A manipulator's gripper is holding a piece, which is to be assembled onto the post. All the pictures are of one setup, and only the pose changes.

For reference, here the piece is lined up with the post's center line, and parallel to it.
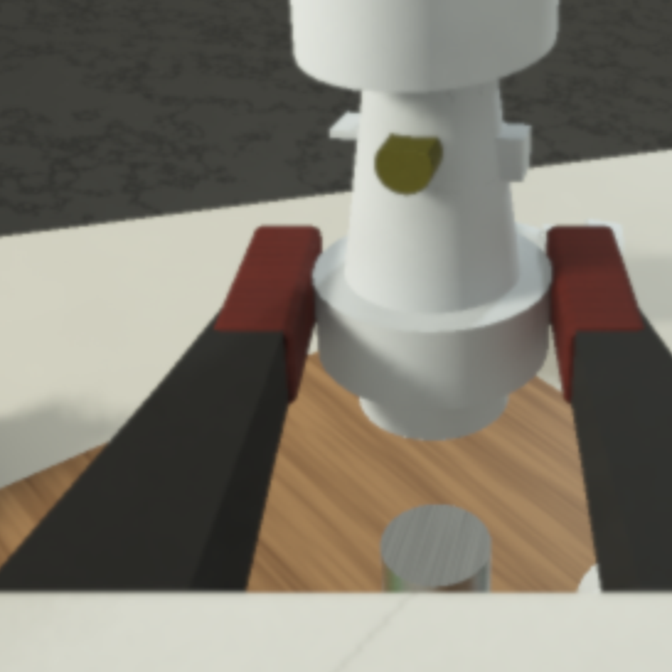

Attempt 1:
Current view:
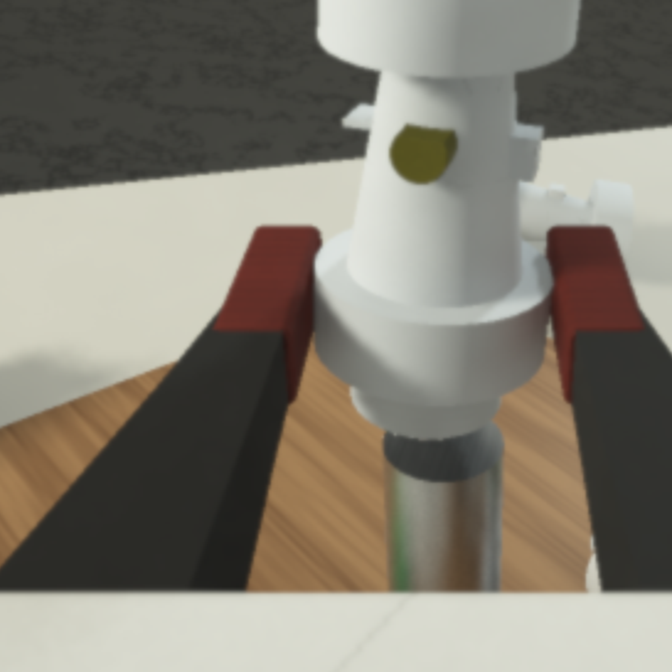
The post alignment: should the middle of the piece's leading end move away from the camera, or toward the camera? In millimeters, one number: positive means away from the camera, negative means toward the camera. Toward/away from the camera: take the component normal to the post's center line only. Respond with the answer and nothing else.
-4
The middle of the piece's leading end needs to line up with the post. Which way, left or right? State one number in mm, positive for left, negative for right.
-2
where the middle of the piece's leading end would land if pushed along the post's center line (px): (426, 427)
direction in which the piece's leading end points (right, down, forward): [-0.07, 0.92, 0.38]

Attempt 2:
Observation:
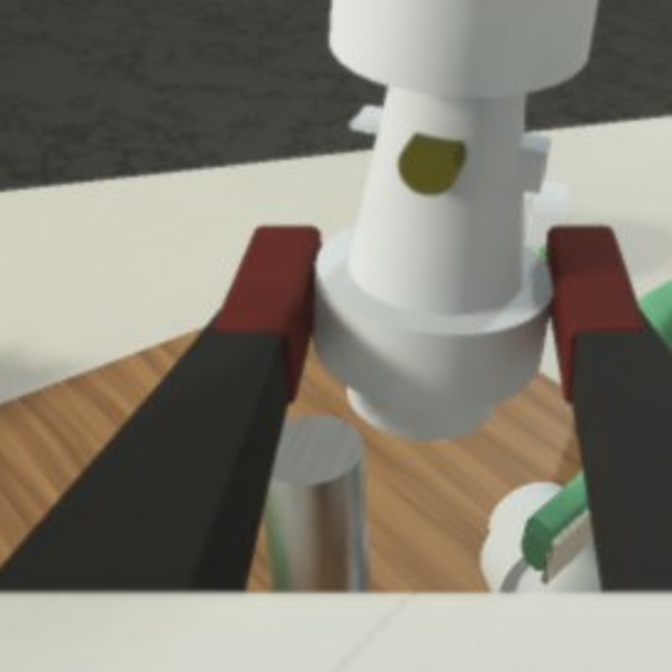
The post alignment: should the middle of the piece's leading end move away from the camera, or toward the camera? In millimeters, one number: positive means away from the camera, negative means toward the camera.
13
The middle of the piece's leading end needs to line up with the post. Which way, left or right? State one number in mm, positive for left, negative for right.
18
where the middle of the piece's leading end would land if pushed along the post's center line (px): (423, 493)
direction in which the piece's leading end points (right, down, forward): [-0.11, 0.90, 0.42]

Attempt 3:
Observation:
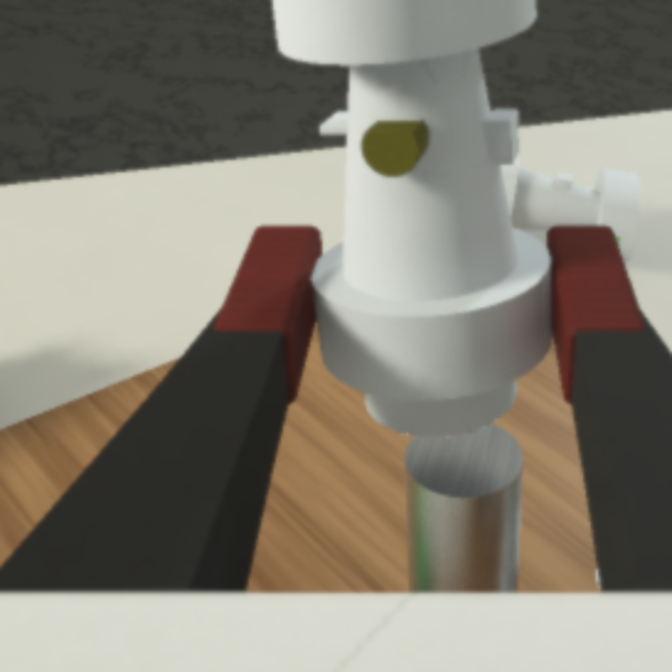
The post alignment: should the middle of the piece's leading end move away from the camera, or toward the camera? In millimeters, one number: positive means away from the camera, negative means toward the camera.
0
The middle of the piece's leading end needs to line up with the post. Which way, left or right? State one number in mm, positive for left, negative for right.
-3
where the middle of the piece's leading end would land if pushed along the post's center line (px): (441, 454)
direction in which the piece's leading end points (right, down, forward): [0.06, 0.94, 0.34]

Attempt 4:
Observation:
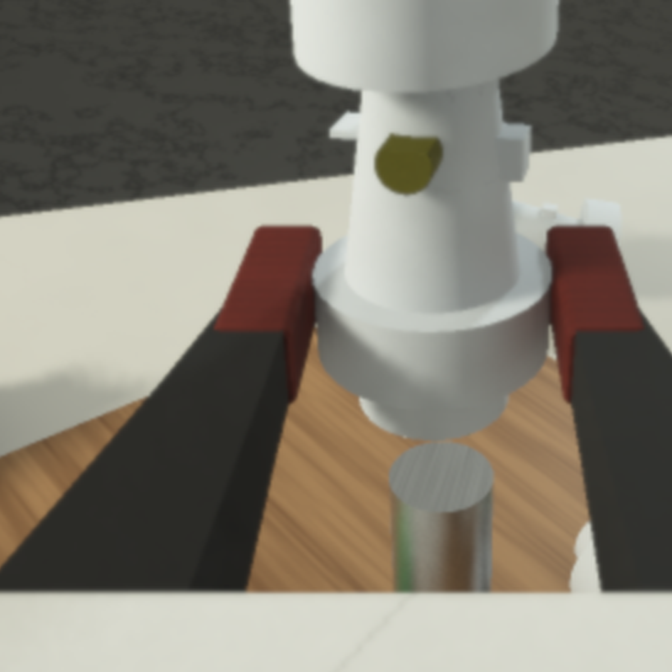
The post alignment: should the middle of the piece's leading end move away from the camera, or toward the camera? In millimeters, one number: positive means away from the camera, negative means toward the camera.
12
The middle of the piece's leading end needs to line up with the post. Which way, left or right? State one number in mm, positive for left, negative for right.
-1
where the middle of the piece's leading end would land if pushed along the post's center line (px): (435, 525)
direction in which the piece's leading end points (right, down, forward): [0.00, 0.91, 0.41]

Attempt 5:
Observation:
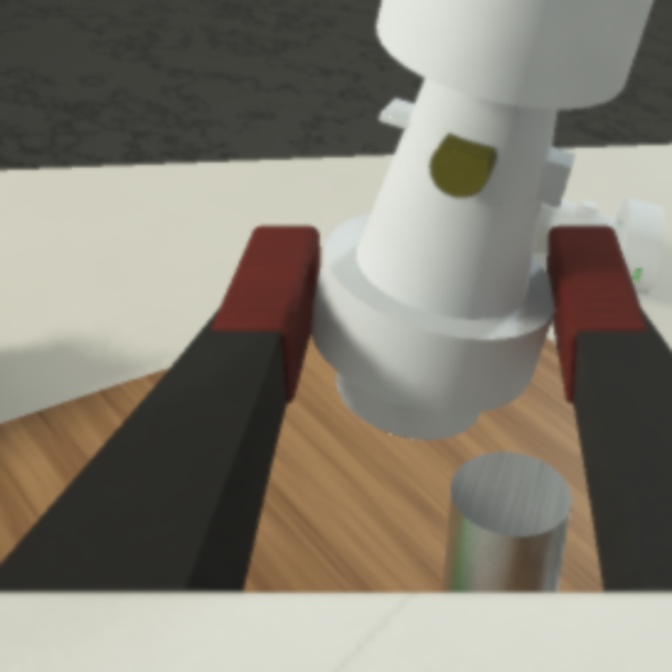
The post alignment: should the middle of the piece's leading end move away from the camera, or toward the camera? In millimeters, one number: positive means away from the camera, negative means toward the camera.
-6
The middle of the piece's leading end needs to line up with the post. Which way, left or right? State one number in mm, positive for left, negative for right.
-16
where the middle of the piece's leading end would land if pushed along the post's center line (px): (405, 454)
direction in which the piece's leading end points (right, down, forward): [-0.24, 0.88, 0.41]
